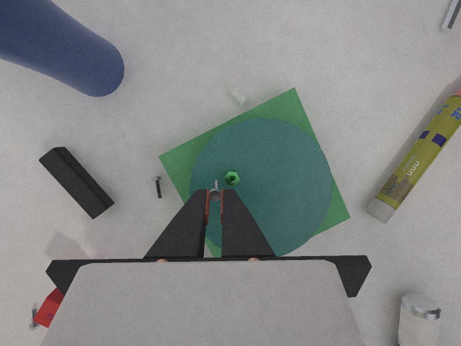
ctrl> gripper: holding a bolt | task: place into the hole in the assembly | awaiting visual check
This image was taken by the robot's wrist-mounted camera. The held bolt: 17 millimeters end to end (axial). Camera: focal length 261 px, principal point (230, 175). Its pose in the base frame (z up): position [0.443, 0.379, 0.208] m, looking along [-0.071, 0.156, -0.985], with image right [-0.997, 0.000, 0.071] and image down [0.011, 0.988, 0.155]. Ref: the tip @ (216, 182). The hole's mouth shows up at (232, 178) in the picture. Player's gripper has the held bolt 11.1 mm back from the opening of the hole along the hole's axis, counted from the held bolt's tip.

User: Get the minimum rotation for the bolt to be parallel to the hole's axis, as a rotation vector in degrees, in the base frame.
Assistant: [16, -4, 0]

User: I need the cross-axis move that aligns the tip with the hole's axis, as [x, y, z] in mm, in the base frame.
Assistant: [-10.6, -0.1, 0.0]

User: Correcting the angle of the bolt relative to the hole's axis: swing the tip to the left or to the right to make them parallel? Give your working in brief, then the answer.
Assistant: Tip at (216, 182)
10 mm back along its center line: (215, 189)
If it were straight, that would be at (216, 185)
The difference has a component of 1.1 px to the left
At about 1.75 px/mm, that's 1.1 / 1.75 = 0.6 mm
Its tail end leans asin(0.6 / 10) = 3° that way, so its tip points to the right
=> Left

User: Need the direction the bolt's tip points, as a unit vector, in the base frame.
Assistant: [-0.06, -0.28, -0.96]

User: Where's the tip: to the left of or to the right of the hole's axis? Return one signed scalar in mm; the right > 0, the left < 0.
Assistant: -10.6

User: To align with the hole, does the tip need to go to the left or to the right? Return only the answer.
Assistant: Right

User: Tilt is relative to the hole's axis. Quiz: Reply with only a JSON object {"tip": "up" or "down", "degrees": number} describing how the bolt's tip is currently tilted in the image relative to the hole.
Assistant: {"tip": "up", "degrees": 16}
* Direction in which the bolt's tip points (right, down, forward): [0.00, -0.43, 0.91]
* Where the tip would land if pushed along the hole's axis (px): (216, 179)
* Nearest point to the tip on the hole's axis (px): (233, 181)
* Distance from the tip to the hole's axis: 10.6 mm
